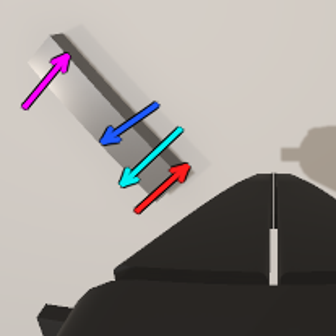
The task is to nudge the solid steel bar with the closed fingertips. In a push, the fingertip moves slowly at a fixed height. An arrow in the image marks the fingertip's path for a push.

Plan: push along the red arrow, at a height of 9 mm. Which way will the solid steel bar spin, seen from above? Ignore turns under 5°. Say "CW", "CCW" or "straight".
CCW
